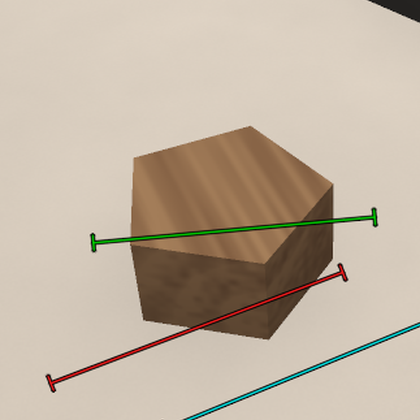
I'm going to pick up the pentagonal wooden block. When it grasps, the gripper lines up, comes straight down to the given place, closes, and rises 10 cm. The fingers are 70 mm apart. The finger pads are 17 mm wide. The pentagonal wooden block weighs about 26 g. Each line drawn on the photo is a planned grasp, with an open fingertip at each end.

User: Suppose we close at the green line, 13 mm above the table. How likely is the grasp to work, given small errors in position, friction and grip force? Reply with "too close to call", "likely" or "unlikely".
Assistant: likely
